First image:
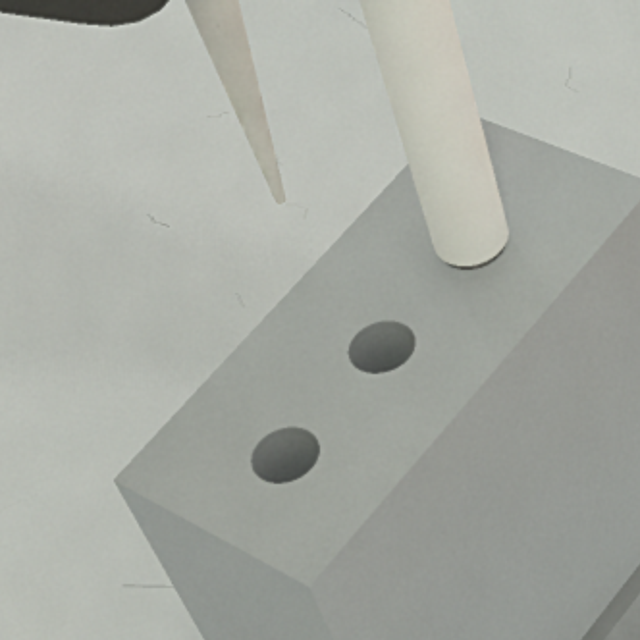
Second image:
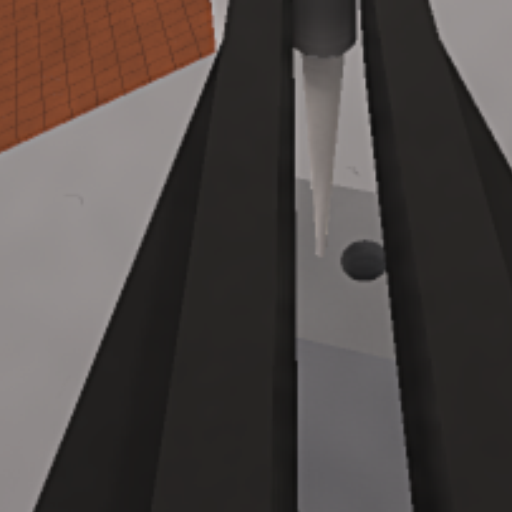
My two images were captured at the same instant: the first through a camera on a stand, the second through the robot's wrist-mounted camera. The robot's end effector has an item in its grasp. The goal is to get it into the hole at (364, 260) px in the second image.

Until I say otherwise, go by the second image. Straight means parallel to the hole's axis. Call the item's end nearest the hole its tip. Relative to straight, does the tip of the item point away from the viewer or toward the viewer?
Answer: toward
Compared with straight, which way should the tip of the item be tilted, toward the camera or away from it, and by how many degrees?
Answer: Away from the camera, 4°
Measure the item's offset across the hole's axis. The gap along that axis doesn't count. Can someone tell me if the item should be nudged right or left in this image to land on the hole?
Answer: It should be nudged right.
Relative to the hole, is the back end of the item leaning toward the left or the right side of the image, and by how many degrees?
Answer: Toward the right side, 3 degrees
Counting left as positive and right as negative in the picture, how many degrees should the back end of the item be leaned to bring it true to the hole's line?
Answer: 3°
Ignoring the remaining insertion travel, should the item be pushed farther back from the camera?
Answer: Yes.
